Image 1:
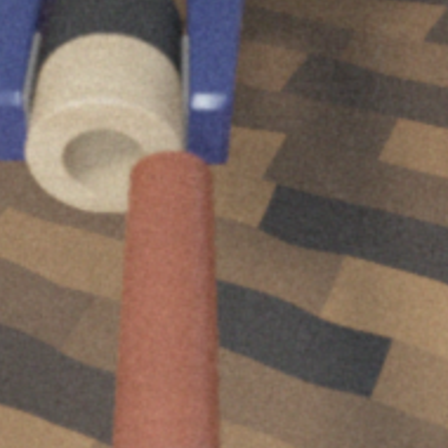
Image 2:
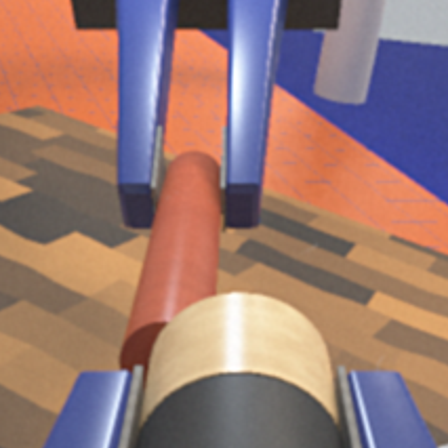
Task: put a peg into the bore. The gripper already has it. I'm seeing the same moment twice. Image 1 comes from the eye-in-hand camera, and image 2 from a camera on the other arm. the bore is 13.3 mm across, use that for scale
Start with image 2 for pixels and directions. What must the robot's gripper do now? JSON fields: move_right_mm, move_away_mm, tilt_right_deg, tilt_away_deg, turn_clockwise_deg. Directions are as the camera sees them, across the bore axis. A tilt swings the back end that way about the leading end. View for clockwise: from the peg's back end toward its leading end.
{"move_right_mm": 10.2, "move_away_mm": -1.9, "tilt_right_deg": 0, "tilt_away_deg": -3, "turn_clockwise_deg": 0}
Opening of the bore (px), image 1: (104, 160)
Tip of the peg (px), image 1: (170, 180)
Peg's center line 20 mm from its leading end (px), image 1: (169, 285)
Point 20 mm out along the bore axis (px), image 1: (95, 259)
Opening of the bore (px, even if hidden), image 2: (239, 369)
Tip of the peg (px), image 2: (165, 362)
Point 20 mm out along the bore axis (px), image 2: (239, 289)
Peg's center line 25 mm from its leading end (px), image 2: (179, 275)
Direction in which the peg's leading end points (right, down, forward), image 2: [0.00, 0.28, -0.96]
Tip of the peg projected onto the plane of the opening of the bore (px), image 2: (163, 376)
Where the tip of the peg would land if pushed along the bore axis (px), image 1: (171, 167)
